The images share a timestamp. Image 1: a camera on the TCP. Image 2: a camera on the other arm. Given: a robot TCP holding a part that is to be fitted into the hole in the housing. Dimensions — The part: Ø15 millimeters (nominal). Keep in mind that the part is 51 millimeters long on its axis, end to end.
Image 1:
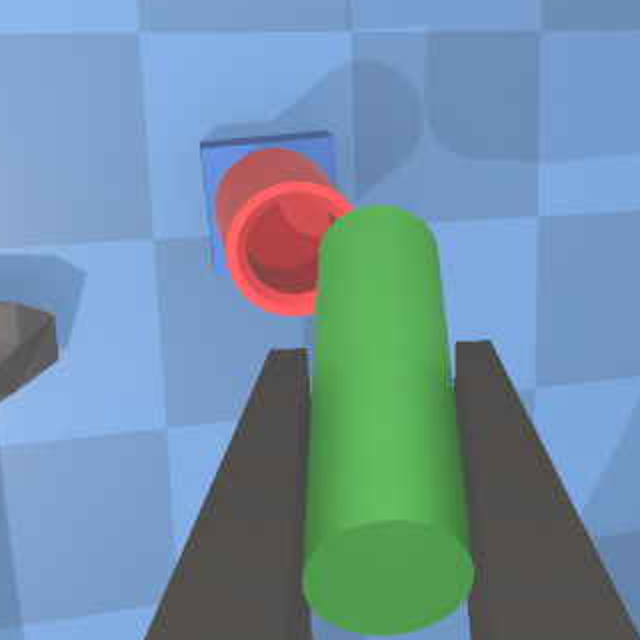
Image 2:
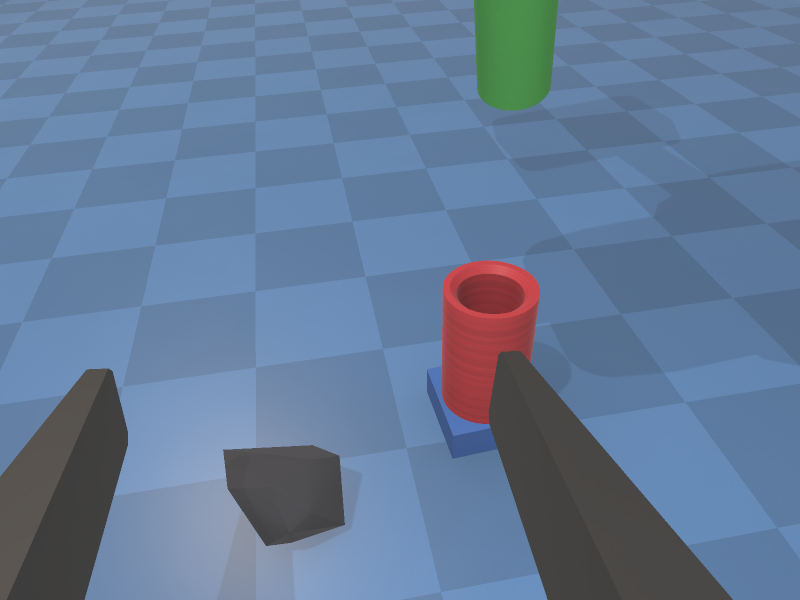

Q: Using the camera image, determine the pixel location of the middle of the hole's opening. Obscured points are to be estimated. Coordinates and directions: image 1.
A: x=297, y=249

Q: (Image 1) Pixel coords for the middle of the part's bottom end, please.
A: x=378, y=255

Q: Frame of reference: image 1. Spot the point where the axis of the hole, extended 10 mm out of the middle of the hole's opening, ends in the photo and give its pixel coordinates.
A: x=305, y=265

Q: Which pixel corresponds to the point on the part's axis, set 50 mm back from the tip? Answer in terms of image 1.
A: x=388, y=569

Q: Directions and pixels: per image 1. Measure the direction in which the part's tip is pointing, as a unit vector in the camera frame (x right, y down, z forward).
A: [-0.12, -0.54, 0.83]

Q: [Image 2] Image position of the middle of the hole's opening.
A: x=491, y=287

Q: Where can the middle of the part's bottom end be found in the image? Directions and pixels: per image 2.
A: x=513, y=84

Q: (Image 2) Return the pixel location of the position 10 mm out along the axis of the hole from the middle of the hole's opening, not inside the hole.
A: x=493, y=252

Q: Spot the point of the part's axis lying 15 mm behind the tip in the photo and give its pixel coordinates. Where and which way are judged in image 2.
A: x=515, y=20

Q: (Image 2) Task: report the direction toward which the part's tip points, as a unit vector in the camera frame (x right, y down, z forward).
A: [0.15, 0.51, 0.85]

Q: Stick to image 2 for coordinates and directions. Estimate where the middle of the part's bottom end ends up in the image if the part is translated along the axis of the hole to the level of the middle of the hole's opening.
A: x=499, y=262

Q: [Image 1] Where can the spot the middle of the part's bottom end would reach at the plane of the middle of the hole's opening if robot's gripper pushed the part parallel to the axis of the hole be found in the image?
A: x=327, y=189

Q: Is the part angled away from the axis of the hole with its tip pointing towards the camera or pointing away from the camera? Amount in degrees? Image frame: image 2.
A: away, 21°

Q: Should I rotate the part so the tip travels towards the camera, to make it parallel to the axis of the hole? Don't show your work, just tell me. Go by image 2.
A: yes

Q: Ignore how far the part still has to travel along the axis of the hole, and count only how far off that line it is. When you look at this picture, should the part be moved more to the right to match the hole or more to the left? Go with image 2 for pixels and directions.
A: left

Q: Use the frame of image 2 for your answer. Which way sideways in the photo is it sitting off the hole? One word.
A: right

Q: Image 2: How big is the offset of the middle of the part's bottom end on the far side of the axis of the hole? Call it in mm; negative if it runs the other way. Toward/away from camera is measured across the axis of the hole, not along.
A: 10.9
